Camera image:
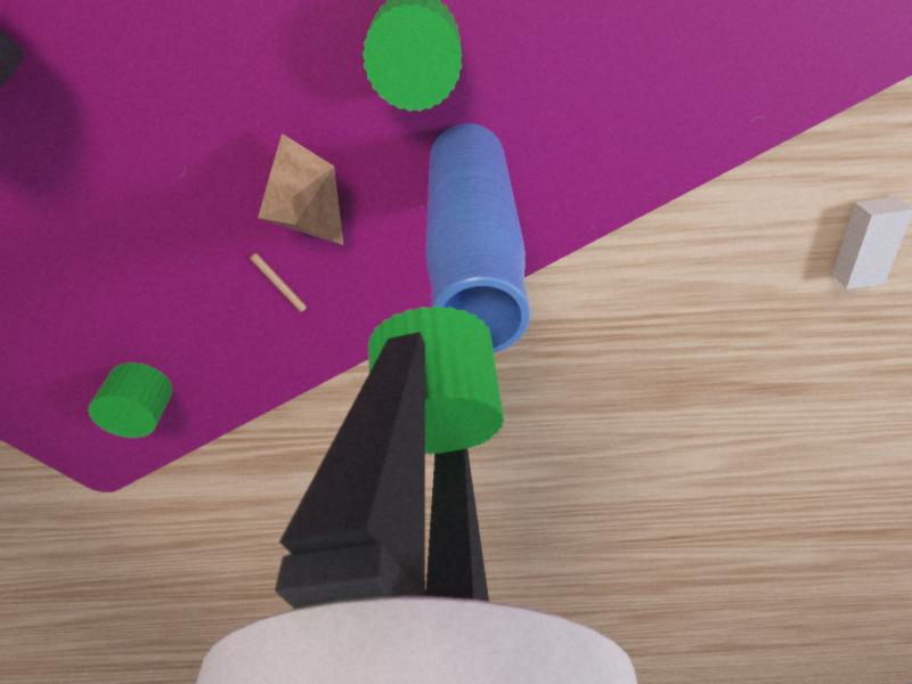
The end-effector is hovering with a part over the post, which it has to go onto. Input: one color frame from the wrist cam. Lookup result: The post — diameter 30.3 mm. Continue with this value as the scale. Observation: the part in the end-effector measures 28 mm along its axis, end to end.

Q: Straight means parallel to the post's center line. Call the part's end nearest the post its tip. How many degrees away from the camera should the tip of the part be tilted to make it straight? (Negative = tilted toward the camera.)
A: 16.9°

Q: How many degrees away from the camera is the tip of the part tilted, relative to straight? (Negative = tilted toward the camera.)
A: -16.9°

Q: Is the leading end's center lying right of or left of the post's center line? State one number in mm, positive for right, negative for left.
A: -16

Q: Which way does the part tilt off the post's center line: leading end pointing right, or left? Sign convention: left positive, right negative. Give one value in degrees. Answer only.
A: 4.0

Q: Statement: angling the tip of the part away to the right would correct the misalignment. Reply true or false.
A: true

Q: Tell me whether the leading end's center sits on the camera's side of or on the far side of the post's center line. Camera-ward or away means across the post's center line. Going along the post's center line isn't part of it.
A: Far side
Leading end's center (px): [430, 343]
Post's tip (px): [480, 319]
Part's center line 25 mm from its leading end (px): [436, 419]
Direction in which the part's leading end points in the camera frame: [-0.10, -0.84, 0.54]
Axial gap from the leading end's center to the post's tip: 7 mm
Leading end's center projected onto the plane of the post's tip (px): [430, 328]
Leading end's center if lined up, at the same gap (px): [482, 333]
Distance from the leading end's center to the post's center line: 16 mm
